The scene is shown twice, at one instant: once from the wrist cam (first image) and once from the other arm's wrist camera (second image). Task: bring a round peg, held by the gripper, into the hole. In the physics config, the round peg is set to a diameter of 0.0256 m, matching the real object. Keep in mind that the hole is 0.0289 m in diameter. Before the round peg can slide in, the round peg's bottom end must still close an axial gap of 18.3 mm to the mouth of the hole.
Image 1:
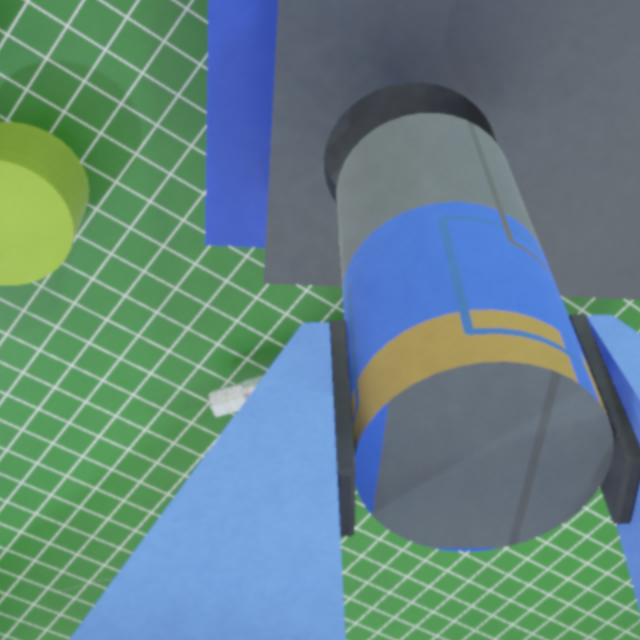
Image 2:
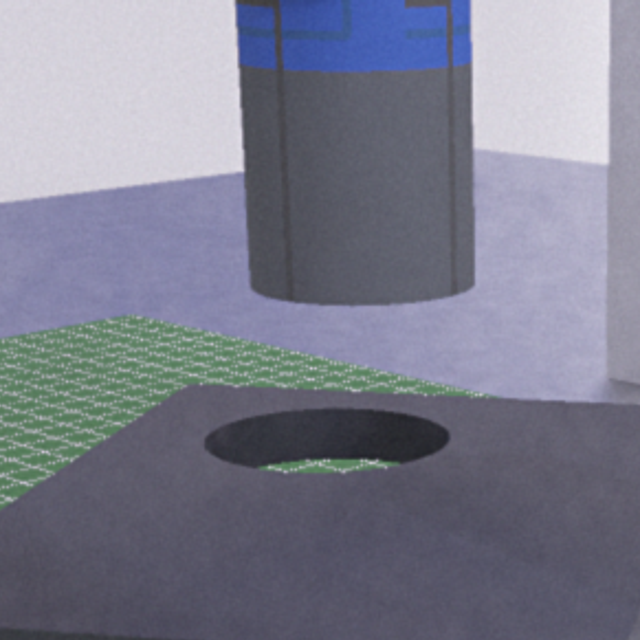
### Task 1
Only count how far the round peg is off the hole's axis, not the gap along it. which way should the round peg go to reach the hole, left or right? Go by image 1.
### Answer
left
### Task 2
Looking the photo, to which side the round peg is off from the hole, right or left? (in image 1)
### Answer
Right
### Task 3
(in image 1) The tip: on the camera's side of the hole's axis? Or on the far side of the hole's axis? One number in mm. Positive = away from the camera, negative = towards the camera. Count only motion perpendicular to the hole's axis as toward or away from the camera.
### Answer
-4.8
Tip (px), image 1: (424, 192)
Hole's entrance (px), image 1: (411, 163)
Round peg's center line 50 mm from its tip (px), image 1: (479, 439)
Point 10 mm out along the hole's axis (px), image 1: (417, 193)
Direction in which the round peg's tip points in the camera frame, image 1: [-0.08, -0.51, 0.86]
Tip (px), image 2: (363, 283)
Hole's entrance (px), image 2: (327, 438)
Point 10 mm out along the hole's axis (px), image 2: (324, 354)
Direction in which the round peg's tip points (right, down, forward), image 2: [0.00, 0.93, 0.36]
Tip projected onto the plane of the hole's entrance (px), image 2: (368, 439)
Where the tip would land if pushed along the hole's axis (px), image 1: (412, 136)
